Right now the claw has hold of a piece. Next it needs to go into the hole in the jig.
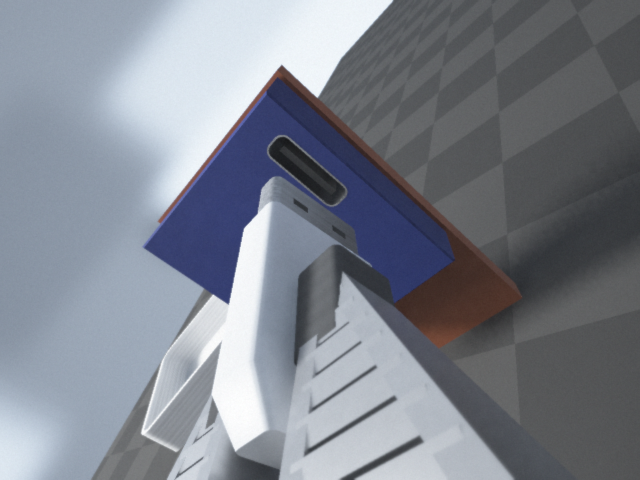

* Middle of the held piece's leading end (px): [309, 212]
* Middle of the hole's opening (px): [307, 172]
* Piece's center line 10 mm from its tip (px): [310, 242]
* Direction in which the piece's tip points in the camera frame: [-0.03, -0.62, 0.79]
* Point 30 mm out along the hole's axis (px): [291, 234]
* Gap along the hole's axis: 23.0 mm
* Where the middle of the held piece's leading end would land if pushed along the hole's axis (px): [319, 168]
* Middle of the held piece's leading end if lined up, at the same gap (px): [296, 216]
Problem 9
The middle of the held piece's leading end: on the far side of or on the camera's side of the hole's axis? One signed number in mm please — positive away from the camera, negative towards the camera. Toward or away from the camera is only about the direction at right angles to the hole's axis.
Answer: -1.7
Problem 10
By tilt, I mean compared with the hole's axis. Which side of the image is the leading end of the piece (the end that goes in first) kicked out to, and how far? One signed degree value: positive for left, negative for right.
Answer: 7°
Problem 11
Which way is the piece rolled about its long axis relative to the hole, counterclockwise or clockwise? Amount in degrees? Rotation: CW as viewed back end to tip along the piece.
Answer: 1° counterclockwise
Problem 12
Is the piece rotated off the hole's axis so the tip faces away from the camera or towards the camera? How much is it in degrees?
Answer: 4° towards
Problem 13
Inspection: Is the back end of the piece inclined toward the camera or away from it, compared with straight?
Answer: The back end is inclined 4° away from the camera.
